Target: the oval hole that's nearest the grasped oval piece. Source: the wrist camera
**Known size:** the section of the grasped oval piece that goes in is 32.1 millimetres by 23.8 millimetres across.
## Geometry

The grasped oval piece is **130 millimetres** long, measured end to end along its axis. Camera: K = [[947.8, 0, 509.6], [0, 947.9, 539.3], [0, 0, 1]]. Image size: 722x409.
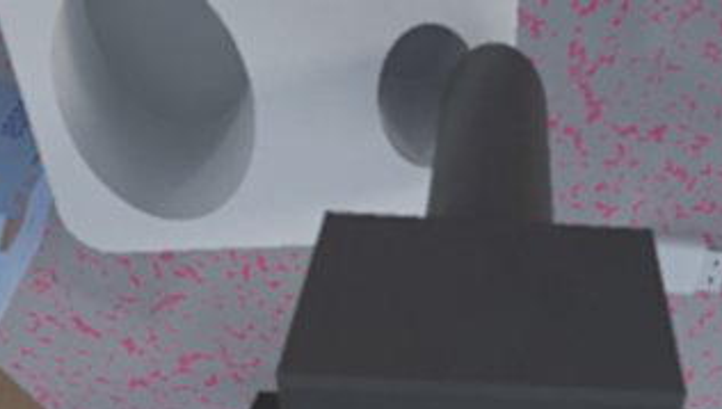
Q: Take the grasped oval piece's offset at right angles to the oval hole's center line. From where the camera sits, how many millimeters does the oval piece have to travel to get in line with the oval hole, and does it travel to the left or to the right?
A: 12.0 mm, to the left

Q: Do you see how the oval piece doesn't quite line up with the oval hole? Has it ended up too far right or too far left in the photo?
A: It's ended up too far right.

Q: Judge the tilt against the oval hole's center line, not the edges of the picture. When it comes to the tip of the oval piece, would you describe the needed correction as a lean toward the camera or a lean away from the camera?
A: Toward

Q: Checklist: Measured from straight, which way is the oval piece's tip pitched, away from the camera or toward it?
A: The tip is pitched 5.3° away from the camera.

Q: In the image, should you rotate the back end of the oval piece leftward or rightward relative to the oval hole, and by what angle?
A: Rightward, 9.2°

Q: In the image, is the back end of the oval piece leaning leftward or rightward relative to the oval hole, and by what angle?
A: Leftward, 9.2°

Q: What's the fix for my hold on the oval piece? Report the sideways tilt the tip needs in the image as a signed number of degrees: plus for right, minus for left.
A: -9.2°

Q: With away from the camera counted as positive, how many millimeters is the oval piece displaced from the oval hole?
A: 4.6 mm

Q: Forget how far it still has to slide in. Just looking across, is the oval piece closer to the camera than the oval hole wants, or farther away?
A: farther away
